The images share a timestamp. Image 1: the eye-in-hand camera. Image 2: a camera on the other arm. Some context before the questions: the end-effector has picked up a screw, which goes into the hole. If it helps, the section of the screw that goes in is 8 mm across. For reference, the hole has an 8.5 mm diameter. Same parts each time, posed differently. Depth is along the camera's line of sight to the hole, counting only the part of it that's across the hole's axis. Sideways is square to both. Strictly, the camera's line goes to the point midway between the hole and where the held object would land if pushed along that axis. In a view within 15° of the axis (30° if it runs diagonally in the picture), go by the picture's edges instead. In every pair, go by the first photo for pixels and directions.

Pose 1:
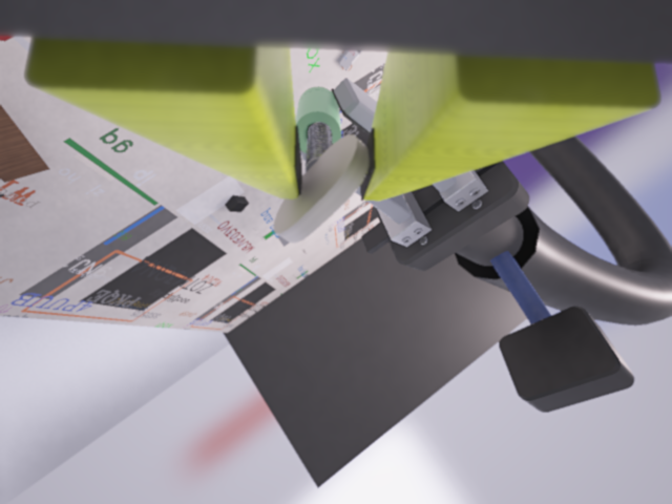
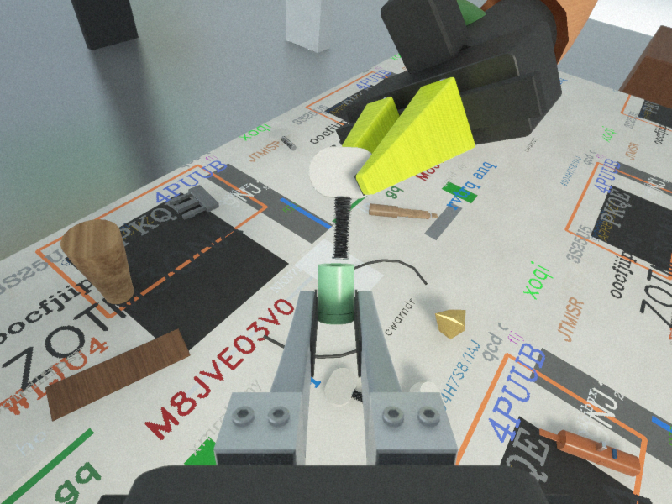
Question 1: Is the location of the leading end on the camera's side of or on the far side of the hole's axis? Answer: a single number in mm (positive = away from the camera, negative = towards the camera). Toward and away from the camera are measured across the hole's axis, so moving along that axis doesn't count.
-1.9

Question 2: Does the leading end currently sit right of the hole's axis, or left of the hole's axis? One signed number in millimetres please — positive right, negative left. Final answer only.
0.7

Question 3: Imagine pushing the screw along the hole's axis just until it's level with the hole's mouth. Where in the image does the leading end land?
(319, 130)

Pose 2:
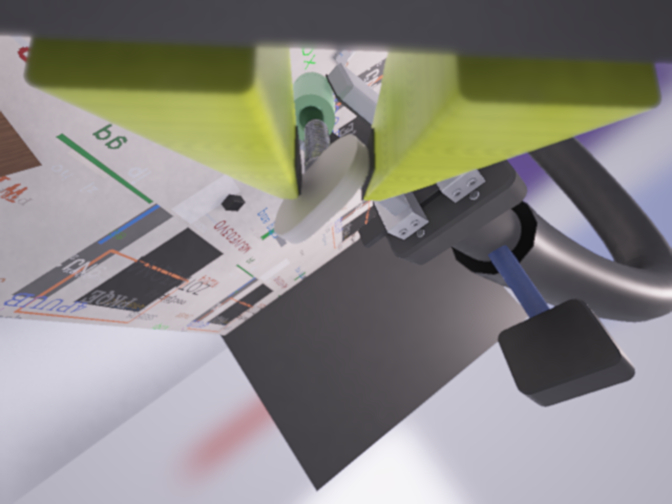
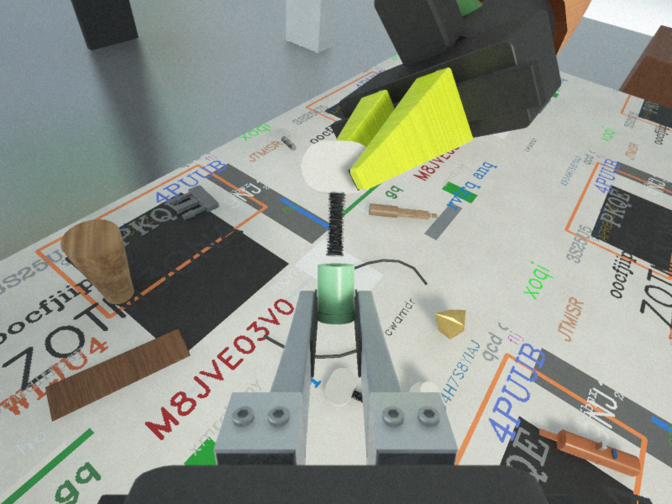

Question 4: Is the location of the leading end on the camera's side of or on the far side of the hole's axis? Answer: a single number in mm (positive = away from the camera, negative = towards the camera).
2.1

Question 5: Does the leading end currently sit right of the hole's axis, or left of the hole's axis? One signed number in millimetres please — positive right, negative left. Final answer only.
1.8

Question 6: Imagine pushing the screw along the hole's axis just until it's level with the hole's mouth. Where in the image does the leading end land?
(316, 126)

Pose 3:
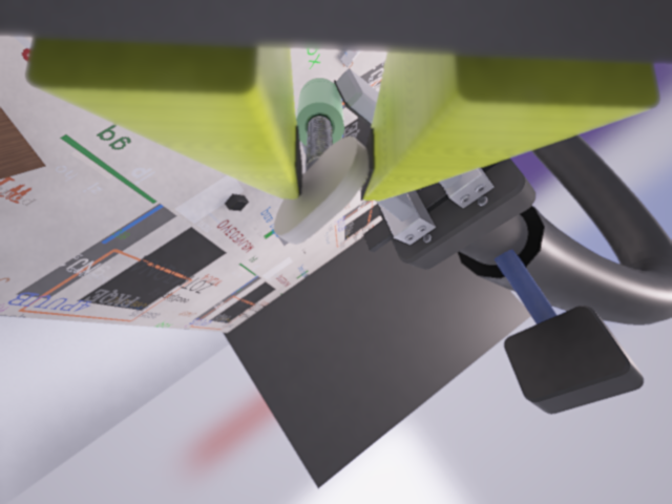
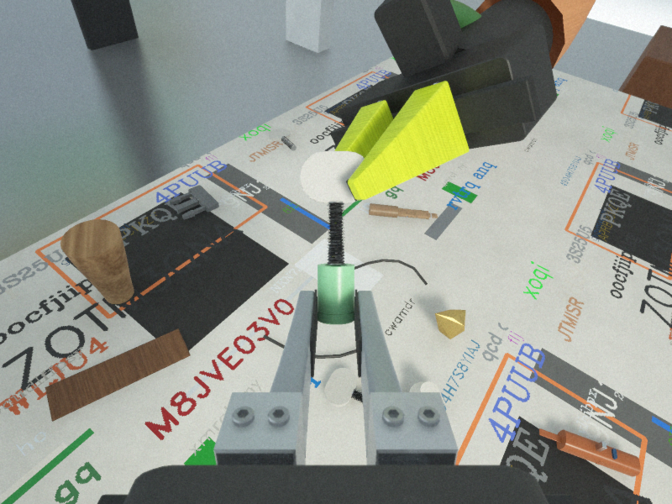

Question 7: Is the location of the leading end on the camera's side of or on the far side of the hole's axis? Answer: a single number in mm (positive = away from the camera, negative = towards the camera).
0.0

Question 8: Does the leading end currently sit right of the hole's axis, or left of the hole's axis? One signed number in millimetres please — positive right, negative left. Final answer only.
0.0

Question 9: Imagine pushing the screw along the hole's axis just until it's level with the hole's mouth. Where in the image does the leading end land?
(319, 127)

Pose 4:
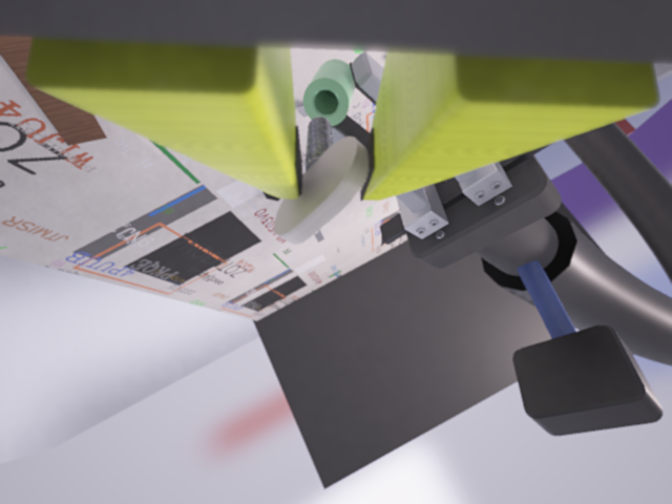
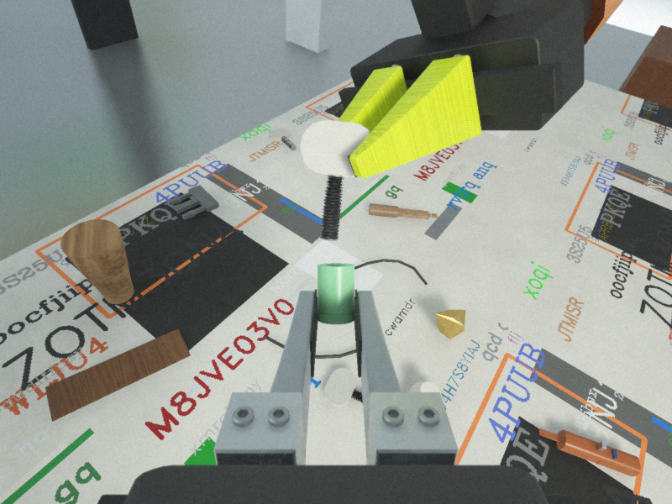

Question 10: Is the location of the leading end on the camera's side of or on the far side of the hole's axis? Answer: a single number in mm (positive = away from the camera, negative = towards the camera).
3.6

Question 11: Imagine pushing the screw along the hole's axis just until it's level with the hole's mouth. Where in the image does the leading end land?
(325, 114)

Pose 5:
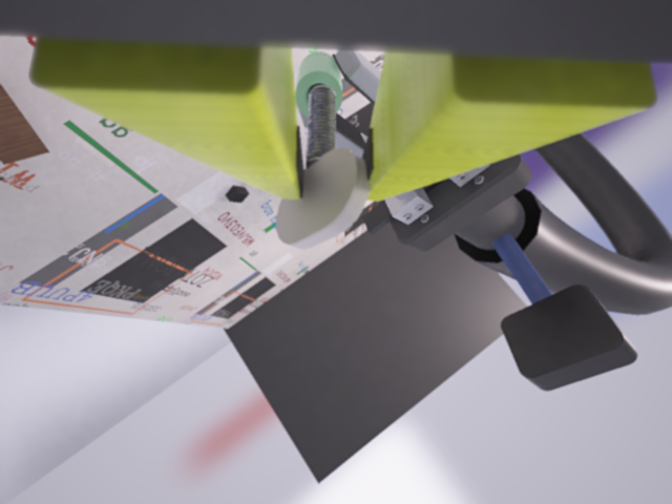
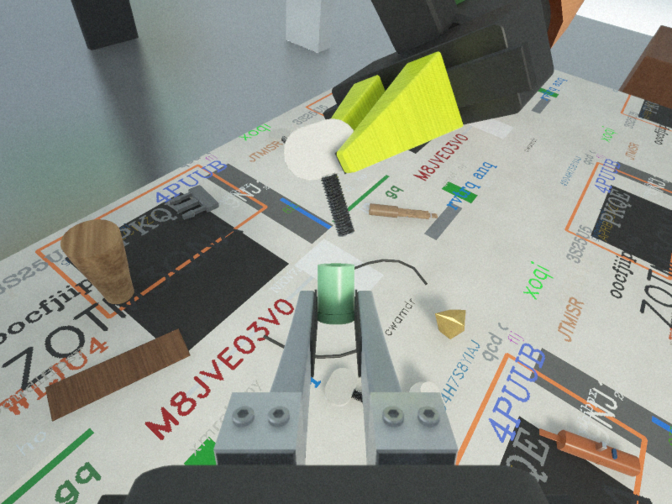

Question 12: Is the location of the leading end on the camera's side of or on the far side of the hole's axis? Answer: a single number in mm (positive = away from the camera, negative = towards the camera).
-5.0

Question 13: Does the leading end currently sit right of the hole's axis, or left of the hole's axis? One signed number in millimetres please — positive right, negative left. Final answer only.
1.1

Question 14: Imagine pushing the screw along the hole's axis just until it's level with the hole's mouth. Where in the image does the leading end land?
(322, 81)
